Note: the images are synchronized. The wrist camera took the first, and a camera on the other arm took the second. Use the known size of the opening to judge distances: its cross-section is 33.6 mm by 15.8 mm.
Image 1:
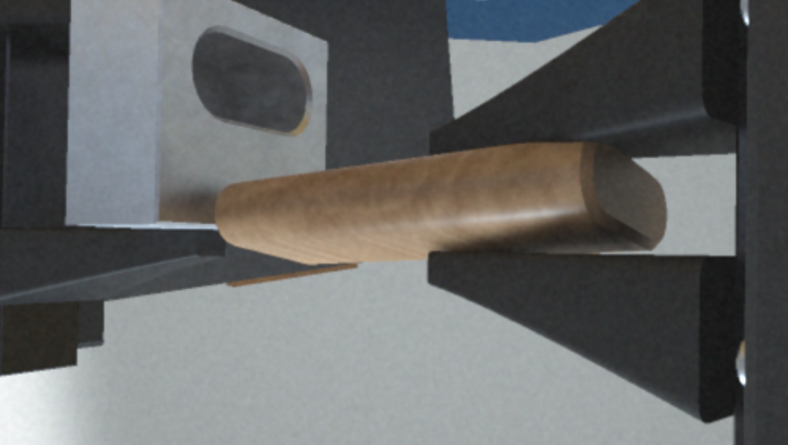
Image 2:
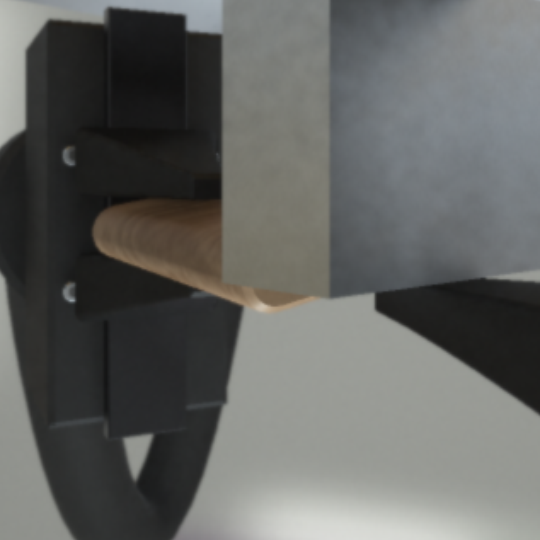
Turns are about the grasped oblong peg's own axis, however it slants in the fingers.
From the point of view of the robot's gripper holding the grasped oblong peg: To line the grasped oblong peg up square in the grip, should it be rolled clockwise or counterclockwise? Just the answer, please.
counterclockwise
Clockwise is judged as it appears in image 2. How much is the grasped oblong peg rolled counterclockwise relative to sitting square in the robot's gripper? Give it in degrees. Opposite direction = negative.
11
